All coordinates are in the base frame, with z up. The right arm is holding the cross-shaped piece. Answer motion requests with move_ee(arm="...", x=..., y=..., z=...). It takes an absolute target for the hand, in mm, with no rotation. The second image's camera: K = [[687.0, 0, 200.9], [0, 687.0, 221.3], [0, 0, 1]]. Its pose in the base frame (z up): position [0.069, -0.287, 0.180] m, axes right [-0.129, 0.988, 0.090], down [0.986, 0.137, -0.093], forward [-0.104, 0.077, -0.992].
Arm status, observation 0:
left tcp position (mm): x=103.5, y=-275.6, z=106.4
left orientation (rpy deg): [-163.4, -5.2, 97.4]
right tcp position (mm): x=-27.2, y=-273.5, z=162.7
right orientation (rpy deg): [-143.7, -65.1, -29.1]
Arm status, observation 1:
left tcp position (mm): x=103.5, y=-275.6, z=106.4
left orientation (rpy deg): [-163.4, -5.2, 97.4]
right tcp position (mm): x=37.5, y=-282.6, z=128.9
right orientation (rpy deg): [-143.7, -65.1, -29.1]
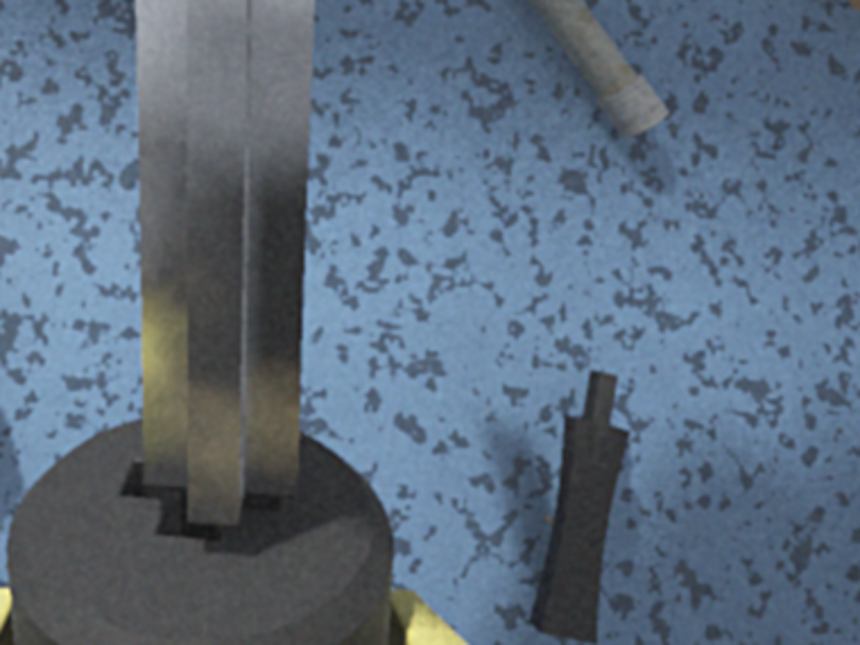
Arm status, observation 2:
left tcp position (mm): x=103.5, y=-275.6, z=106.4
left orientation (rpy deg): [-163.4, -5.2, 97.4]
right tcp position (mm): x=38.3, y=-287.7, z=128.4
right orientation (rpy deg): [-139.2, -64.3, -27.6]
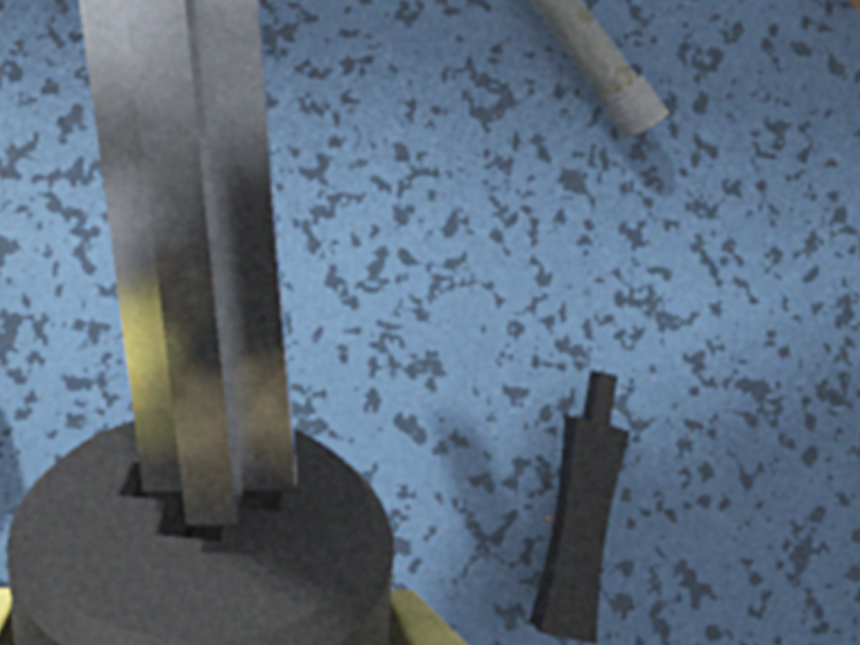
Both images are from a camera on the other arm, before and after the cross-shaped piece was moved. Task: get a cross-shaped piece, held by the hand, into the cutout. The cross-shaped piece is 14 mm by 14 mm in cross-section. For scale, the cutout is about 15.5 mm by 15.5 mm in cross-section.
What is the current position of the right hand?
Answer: x=38.3, y=-287.7, z=128.4

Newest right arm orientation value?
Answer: [-139.2, -64.3, -27.6]

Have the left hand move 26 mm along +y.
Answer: move_ee(arm="left", x=103.5, y=-249.6, z=106.4)
